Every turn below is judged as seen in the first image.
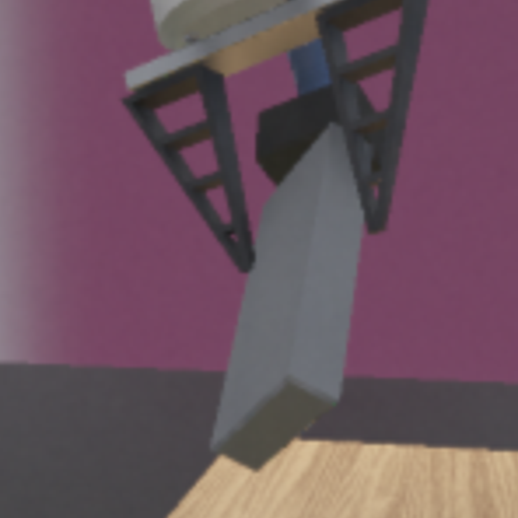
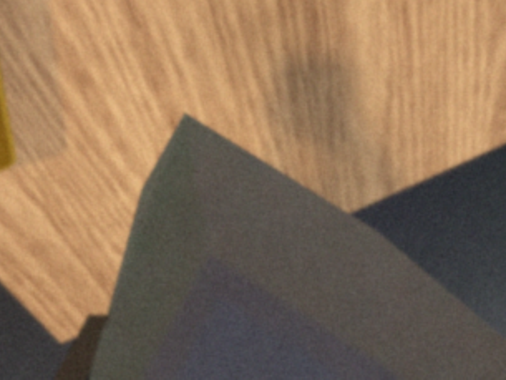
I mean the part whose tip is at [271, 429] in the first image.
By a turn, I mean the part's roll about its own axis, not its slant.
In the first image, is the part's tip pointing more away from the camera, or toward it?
toward

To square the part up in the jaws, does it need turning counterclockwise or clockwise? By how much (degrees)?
clockwise, 31°

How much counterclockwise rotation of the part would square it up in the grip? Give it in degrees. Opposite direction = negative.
-31
